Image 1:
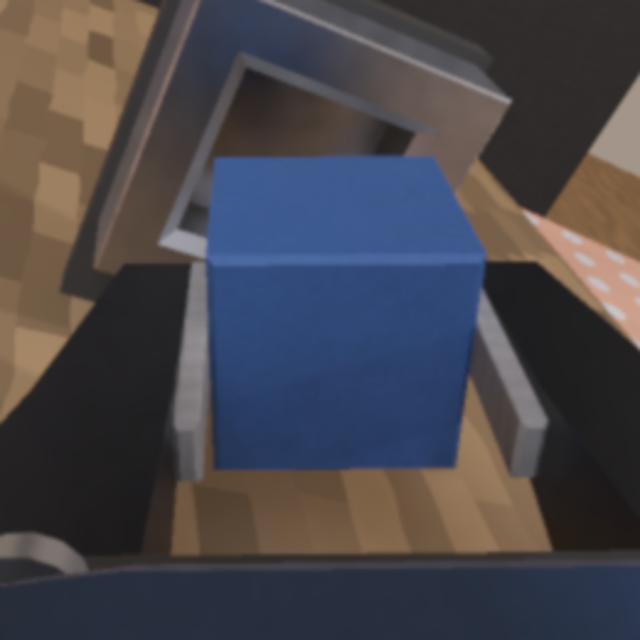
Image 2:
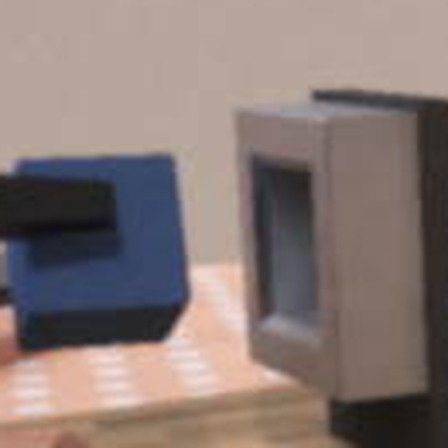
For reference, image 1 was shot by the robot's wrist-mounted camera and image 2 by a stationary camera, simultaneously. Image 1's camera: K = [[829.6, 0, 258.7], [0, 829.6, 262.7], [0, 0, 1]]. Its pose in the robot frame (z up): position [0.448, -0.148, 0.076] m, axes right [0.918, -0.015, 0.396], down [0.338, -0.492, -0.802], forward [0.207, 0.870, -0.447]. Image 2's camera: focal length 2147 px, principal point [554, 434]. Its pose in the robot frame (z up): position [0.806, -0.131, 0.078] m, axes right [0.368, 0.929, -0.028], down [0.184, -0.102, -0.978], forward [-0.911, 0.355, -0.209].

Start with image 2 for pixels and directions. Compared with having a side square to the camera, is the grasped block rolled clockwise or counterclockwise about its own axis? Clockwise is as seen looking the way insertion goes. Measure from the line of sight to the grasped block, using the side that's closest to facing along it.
Counterclockwise
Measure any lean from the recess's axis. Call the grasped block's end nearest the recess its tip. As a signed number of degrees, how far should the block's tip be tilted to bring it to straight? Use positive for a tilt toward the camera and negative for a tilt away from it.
-6°
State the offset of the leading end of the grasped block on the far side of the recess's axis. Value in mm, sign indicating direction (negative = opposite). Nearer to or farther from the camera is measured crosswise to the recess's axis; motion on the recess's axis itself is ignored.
+0.2
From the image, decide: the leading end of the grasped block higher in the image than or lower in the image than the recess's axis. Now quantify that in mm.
Higher, 1.1 mm
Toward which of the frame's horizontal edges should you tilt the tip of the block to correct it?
Toward the top edge
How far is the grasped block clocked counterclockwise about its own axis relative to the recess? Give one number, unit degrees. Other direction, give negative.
+23
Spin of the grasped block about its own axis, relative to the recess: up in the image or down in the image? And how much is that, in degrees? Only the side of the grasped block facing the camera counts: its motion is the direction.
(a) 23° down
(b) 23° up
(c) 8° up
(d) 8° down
b
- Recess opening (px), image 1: [296, 188]
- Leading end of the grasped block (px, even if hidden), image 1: [320, 251]
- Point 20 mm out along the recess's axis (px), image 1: [321, 266]
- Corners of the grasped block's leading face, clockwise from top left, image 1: [221, 160], [425, 159], [408, 332], [225, 333]
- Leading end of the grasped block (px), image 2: [172, 250]
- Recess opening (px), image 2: [284, 248]
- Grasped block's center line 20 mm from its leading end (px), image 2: [42, 257]
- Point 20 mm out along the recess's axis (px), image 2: [163, 258]
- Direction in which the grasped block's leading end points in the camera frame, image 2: [0.93, -0.08, 0.35]
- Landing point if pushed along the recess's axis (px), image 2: [283, 241]
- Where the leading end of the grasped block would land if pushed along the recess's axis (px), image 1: [297, 181]
